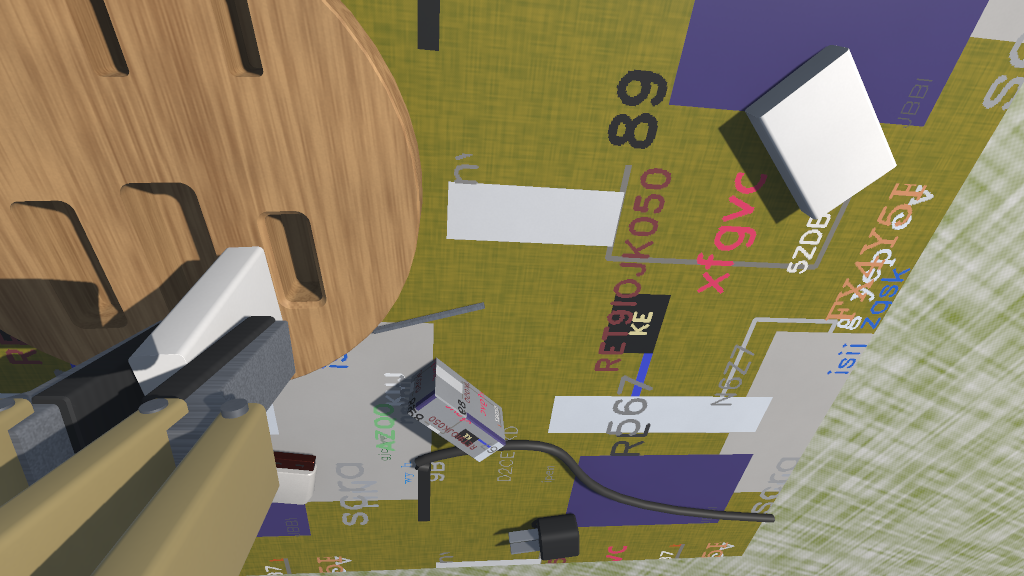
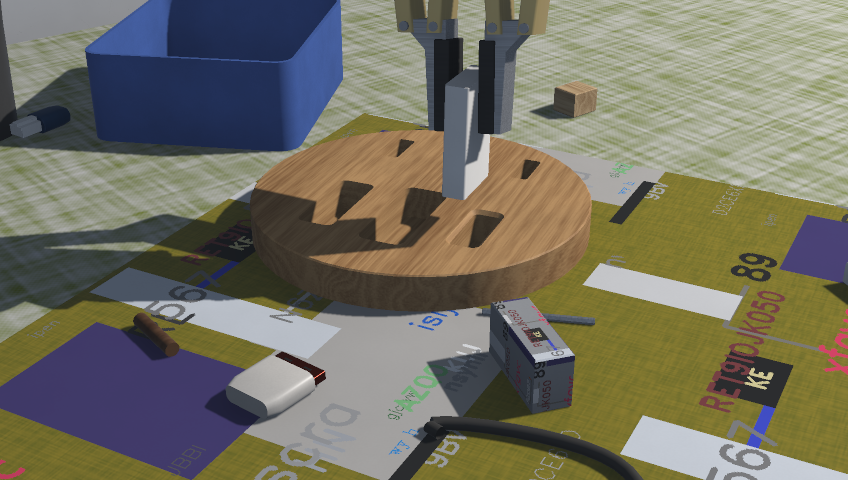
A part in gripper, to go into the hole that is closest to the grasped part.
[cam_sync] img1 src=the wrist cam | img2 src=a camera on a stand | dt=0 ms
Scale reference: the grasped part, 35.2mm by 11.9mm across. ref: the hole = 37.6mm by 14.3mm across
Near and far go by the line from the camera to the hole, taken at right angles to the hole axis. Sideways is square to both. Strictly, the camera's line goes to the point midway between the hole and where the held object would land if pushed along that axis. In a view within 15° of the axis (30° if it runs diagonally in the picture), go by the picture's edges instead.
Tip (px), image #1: (257, 294)
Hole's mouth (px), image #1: (293, 262)
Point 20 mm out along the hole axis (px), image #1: (277, 291)
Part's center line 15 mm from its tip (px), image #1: (241, 319)
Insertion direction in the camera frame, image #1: [-0.09, -0.53, 0.84]
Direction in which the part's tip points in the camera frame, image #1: [-0.10, -0.50, 0.86]
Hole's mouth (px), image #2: (475, 227)
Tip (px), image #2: (465, 185)
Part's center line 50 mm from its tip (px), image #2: (469, 87)
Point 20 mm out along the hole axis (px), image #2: (476, 191)
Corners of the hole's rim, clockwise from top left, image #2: (475, 210), (501, 215), (475, 246), (447, 241)
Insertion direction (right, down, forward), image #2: [0.00, 0.89, 0.46]
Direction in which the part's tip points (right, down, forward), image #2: [-0.02, 0.90, 0.44]
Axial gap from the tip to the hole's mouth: 22 mm
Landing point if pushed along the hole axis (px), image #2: (464, 225)
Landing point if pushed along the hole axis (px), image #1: (277, 262)
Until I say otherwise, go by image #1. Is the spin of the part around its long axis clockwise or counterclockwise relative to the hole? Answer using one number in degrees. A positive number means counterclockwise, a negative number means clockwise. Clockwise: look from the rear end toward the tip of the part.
0.3
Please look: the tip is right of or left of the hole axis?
Left
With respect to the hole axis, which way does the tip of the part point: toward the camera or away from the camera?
Away
